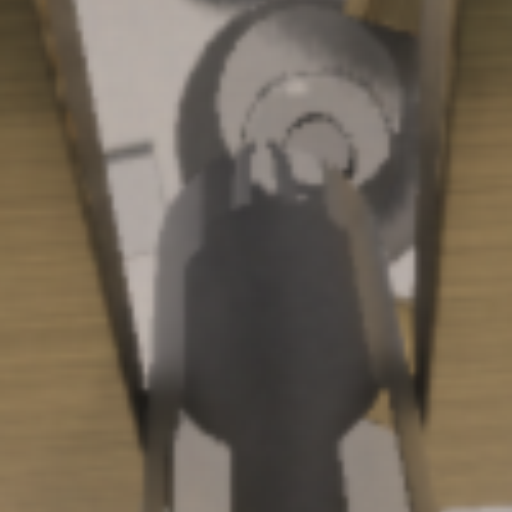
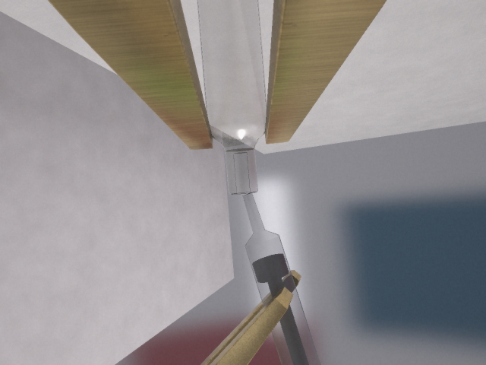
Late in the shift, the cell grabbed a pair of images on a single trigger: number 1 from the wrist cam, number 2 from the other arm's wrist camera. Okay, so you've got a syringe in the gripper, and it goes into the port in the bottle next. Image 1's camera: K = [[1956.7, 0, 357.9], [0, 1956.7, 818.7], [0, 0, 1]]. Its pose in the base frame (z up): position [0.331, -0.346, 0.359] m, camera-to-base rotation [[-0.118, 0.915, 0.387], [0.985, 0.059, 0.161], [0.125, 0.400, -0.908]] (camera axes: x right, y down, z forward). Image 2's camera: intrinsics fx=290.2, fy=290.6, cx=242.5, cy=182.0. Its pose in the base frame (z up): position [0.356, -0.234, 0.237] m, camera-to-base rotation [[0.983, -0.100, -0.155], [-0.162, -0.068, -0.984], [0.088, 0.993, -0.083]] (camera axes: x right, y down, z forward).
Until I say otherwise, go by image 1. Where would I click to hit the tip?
[262, 167]

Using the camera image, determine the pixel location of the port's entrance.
[318, 160]

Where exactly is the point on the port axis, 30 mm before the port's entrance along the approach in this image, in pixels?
[324, 198]

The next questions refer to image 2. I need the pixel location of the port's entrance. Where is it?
[243, 193]

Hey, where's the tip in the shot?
[247, 194]

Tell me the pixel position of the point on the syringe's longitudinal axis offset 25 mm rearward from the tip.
[269, 263]

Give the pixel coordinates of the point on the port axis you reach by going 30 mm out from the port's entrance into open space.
[250, 280]

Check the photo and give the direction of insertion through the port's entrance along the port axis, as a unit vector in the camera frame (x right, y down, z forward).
[-0.08, -1.00, -0.02]

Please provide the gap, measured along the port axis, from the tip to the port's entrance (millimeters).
0.7

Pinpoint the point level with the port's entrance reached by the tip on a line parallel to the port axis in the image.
[247, 192]

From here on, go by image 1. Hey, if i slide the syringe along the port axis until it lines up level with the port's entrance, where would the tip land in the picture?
[263, 167]

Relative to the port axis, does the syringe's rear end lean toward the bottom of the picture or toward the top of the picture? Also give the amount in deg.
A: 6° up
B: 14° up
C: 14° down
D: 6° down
C

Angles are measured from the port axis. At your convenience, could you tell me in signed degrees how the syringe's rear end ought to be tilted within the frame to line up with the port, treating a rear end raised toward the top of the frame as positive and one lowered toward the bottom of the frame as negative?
+14°

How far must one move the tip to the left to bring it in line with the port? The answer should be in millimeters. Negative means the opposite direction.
-3.5

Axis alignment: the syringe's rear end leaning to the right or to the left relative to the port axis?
Right

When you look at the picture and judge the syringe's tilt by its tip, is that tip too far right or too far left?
The tip is too far left.

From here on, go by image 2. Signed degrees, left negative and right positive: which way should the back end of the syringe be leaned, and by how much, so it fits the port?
-13°

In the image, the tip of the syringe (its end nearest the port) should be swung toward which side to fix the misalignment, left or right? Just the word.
right
